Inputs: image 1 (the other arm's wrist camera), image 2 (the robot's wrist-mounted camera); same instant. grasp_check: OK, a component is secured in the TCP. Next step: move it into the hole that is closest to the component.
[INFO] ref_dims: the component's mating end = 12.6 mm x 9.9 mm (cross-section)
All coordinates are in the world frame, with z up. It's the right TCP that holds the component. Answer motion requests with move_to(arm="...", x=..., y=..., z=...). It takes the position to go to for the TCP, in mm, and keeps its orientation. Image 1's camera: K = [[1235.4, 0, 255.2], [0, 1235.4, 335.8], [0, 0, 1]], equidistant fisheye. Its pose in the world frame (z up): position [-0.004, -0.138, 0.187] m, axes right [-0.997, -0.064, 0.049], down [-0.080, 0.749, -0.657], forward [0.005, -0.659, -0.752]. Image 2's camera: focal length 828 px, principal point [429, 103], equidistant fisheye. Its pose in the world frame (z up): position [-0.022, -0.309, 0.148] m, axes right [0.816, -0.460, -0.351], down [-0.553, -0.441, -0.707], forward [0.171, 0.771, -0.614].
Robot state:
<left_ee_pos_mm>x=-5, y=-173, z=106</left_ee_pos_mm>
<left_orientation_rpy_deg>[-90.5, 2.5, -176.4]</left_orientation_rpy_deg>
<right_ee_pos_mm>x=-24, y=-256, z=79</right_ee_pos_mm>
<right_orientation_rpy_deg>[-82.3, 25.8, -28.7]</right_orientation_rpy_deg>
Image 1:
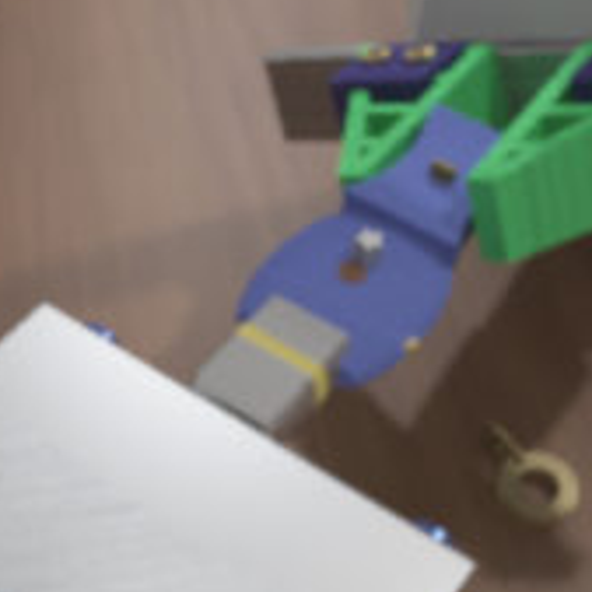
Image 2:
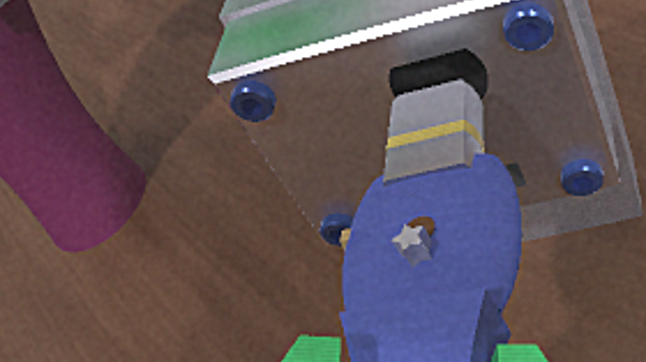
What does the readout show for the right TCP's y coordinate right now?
-256

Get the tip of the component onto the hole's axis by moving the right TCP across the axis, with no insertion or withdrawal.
move_to(arm="right", x=-24, y=-256, z=79)
